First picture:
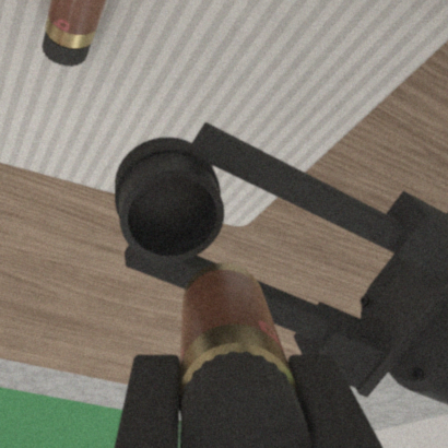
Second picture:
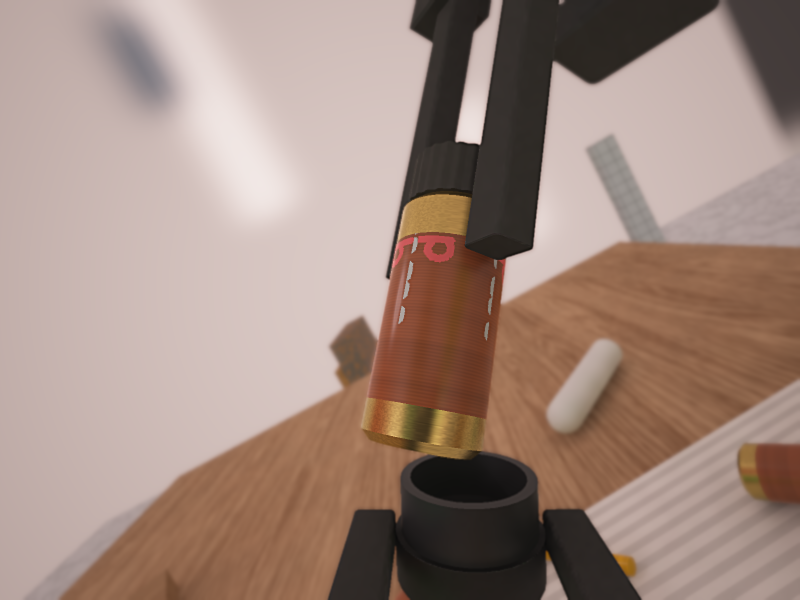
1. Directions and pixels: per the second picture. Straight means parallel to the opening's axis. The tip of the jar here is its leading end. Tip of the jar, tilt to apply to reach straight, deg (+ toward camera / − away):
-17°
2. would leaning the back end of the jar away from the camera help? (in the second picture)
no
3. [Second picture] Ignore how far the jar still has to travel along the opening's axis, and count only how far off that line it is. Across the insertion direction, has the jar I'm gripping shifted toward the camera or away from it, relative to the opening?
It has shifted toward the camera.
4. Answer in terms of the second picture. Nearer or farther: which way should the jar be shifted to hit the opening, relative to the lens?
Farther
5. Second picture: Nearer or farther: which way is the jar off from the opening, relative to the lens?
Nearer
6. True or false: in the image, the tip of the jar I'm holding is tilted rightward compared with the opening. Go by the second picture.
False
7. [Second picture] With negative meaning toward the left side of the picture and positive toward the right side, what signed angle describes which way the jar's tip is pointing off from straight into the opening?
-10°
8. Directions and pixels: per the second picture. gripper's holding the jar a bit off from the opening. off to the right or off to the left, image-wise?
to the left
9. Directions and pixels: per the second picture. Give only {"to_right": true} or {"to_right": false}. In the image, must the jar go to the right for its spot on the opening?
{"to_right": true}
